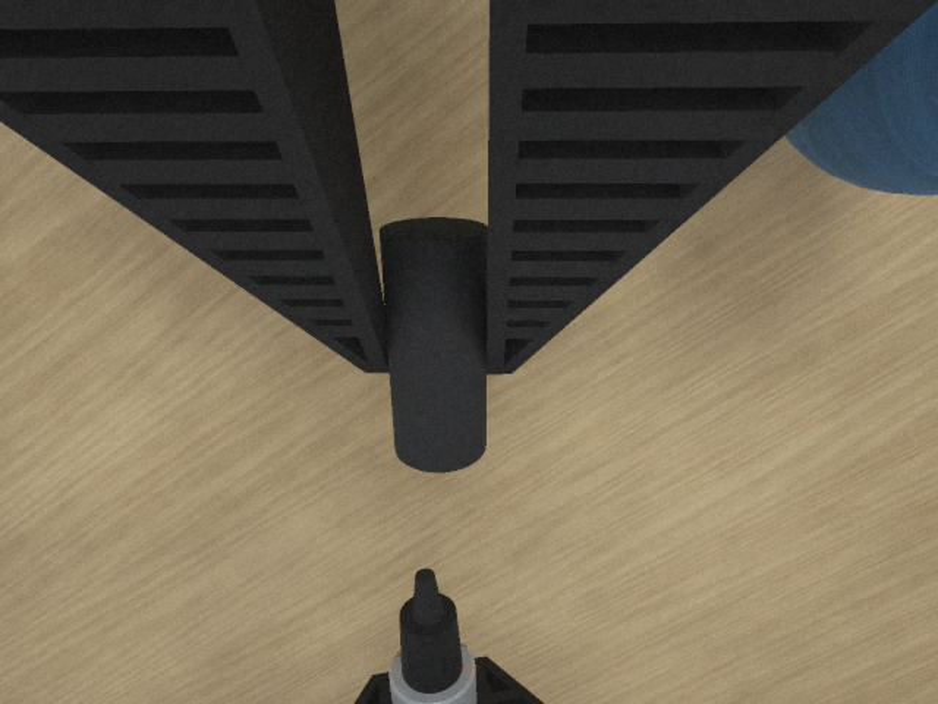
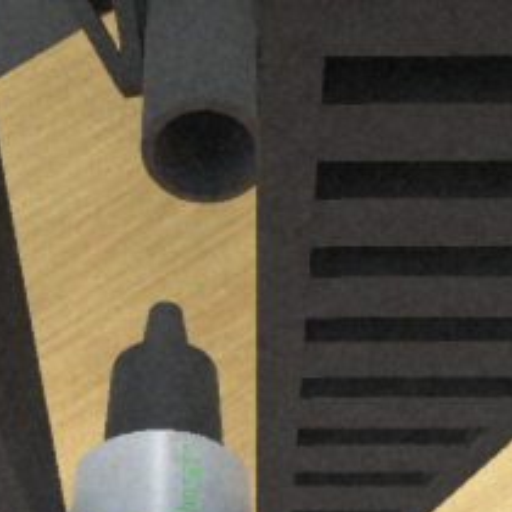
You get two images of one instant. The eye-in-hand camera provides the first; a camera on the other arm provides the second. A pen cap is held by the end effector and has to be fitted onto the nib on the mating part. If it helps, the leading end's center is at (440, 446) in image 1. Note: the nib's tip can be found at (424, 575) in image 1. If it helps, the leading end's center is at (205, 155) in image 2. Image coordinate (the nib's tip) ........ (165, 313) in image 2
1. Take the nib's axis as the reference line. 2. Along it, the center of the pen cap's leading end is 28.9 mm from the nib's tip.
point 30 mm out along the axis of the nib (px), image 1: (414, 444)
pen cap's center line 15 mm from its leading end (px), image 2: (205, 76)
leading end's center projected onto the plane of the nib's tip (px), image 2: (207, 313)
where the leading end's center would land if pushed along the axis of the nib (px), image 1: (448, 570)

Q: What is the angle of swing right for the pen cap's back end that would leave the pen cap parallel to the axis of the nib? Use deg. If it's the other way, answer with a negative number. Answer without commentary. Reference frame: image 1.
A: -1

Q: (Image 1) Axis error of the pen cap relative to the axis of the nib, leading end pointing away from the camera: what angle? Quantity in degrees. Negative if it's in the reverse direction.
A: 6

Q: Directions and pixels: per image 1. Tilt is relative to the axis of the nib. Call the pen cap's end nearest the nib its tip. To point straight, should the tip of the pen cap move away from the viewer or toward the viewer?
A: toward

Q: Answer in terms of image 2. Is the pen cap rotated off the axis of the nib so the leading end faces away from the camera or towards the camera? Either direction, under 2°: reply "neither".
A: away

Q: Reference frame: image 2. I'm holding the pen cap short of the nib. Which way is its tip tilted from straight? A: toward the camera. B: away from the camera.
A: B
